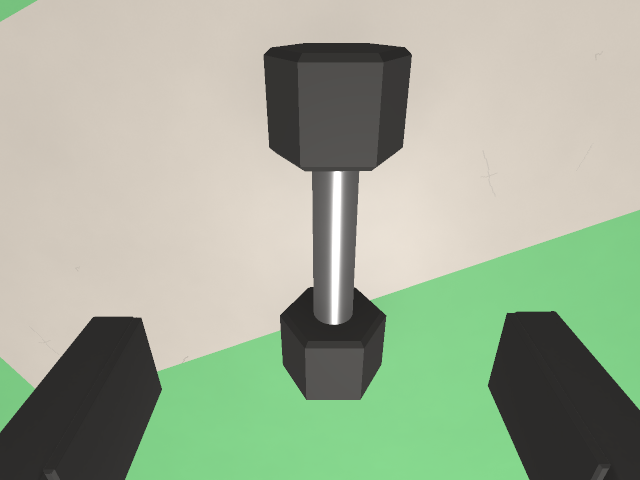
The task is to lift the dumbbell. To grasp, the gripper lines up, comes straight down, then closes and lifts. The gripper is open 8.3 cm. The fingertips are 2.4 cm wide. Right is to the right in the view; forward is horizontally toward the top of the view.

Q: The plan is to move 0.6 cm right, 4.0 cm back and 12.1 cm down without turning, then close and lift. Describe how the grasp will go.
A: It slips out of the fingers as they lift.
